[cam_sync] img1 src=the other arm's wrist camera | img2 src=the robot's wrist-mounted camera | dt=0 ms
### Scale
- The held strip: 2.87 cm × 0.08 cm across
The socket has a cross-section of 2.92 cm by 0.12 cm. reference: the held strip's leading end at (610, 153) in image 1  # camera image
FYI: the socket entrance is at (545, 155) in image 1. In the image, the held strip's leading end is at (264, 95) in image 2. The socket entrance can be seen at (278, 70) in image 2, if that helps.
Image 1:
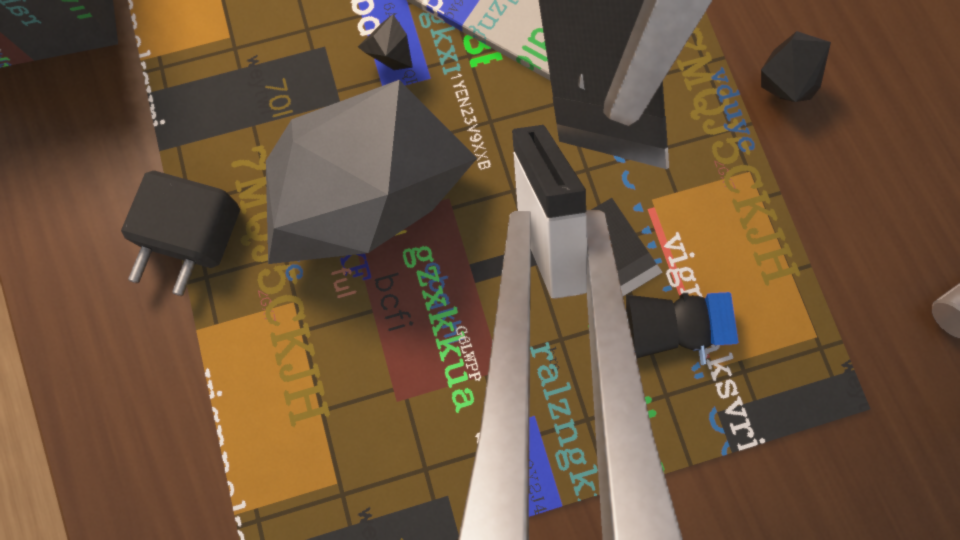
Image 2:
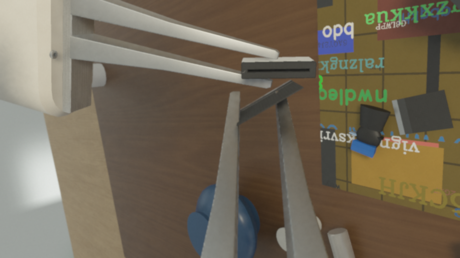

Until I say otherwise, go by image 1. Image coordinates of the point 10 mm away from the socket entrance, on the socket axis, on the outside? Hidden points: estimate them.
(543, 108)
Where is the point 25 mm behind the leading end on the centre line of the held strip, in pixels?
(595, 26)
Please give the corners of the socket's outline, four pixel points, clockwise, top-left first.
(528, 131), (533, 130), (565, 183), (559, 184)
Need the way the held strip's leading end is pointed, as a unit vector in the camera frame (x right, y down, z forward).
[0.20, 0.83, 0.51]
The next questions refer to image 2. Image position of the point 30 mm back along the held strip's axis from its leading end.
(268, 103)
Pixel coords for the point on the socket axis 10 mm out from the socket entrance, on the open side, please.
(279, 73)
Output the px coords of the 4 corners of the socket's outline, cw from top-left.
(247, 69), (309, 68), (309, 71), (247, 72)
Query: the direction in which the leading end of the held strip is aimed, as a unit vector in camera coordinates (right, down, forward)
[0.05, -0.21, 0.98]
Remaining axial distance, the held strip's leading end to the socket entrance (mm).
1 mm
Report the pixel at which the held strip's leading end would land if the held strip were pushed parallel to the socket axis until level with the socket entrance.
(264, 95)
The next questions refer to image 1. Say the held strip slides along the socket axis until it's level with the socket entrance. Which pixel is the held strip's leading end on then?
(610, 159)
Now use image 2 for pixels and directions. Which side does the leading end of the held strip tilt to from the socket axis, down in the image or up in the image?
down
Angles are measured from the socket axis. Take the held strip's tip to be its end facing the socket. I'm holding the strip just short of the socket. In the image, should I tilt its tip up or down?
Up
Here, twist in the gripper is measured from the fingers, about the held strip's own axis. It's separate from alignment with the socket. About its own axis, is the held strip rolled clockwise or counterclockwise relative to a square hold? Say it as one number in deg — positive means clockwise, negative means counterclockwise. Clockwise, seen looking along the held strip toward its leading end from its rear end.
-30
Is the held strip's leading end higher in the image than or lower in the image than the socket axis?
lower
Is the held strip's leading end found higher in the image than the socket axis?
no
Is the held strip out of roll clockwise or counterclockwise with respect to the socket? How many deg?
counterclockwise, 30°
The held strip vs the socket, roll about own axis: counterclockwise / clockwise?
counterclockwise
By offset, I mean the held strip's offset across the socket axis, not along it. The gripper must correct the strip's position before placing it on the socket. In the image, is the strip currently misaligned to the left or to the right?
To the left
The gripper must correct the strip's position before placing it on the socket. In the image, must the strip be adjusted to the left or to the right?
To the right
